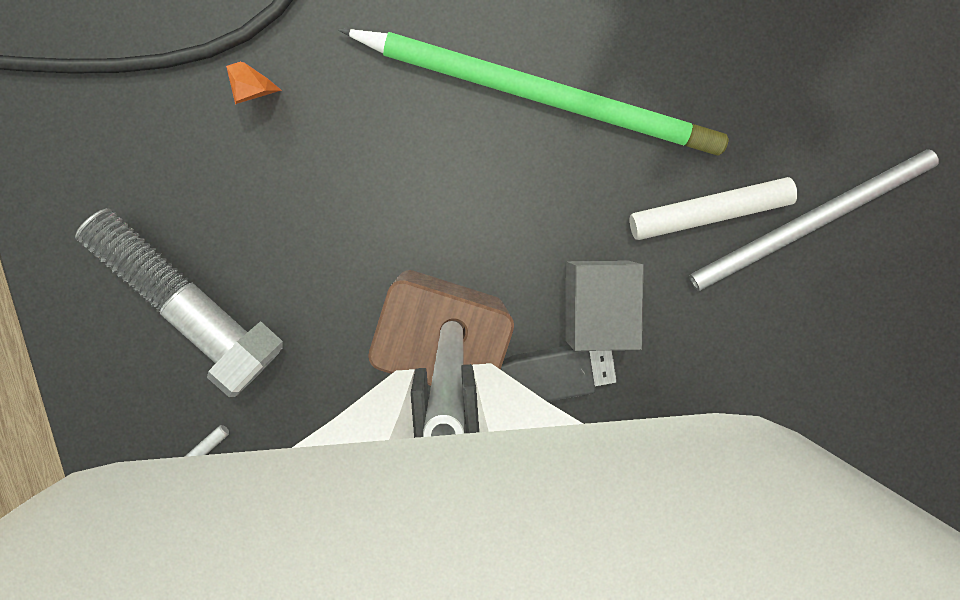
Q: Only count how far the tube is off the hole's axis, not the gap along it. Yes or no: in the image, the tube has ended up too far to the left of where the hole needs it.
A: Yes
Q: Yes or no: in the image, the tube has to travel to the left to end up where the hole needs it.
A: No
